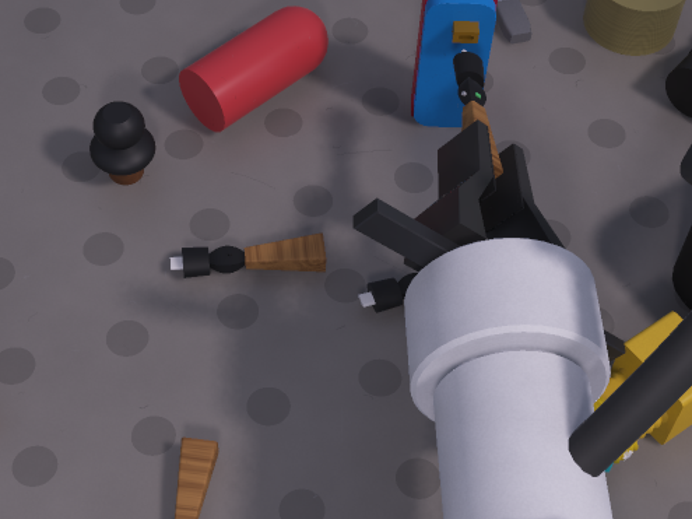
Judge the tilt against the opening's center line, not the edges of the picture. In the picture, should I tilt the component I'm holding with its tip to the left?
No
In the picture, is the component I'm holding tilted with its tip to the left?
Yes
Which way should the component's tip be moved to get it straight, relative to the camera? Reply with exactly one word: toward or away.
toward
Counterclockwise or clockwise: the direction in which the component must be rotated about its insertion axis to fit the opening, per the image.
counterclockwise
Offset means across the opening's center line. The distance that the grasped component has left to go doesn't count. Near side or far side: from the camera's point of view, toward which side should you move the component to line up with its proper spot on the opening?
Far side
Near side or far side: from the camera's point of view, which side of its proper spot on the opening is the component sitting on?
Near side
